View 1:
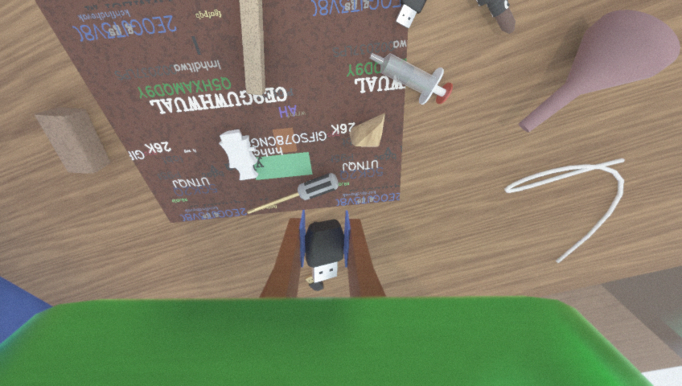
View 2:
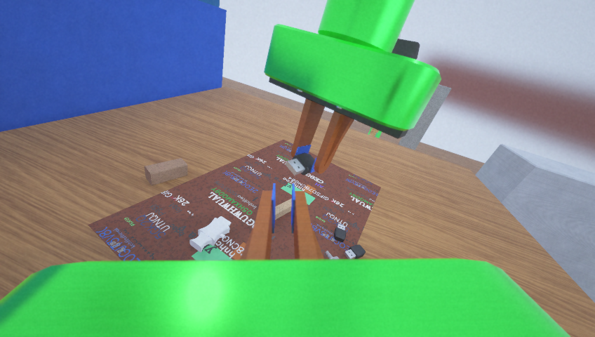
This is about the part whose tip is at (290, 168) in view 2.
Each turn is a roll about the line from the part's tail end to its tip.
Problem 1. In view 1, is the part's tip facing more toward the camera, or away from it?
away
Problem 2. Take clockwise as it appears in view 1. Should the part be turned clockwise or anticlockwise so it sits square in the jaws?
clockwise
